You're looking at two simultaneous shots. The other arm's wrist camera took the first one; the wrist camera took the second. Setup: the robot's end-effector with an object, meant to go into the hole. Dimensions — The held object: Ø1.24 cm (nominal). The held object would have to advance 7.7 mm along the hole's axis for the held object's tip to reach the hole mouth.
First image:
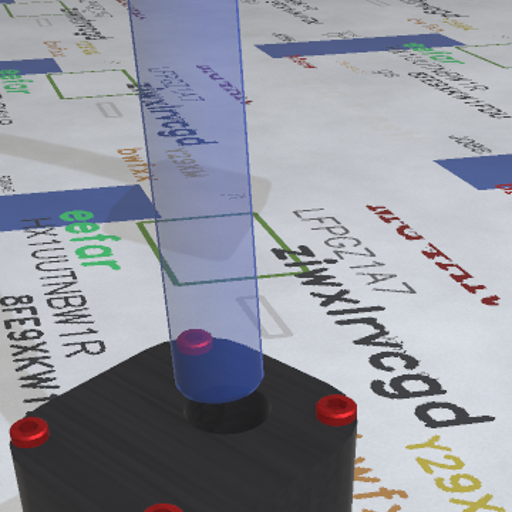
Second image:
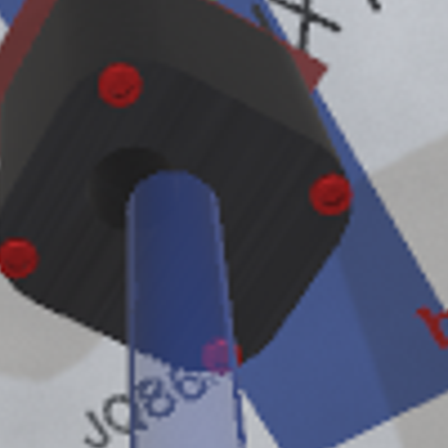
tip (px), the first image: (219, 383)
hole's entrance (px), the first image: (227, 408)
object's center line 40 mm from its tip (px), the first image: (191, 90)
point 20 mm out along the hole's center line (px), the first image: (222, 288)
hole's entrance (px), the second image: (133, 189)
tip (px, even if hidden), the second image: (172, 209)
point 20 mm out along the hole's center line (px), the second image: (142, 253)
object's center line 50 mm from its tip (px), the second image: (186, 432)
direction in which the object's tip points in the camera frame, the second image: [0.00, -0.51, 0.86]
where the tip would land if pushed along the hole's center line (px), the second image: (167, 185)
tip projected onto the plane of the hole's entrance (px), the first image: (221, 427)
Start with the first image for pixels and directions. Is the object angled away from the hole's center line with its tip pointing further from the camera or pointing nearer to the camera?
nearer
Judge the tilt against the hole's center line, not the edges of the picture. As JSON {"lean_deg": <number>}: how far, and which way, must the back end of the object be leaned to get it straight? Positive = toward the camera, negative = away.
{"lean_deg": 4}
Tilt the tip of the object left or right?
Left
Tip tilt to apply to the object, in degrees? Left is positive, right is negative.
+3°
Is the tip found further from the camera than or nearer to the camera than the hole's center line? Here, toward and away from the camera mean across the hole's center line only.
nearer
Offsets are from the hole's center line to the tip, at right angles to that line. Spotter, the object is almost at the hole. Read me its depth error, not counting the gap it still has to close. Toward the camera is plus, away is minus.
+4.7 mm
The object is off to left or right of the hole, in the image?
Left
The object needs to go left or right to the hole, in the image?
Right
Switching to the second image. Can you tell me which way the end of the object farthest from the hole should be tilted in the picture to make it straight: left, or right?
Right
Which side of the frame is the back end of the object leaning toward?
Left
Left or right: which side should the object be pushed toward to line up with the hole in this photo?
left
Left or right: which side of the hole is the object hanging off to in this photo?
right
